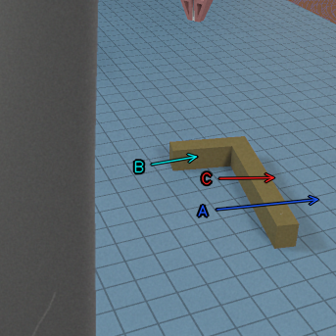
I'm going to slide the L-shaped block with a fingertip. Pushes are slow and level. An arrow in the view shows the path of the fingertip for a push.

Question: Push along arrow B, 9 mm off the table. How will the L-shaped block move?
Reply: It slides, and turns clockwise by about 15° (seen from above).

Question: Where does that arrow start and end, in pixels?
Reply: From (151, 164) to (196, 156)
